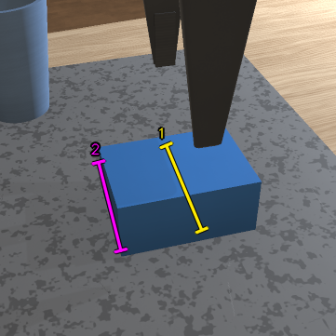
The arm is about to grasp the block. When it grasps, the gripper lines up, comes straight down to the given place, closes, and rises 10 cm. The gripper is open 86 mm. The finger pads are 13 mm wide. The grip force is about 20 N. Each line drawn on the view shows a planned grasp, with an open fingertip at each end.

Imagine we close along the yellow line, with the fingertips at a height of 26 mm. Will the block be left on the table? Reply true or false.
false
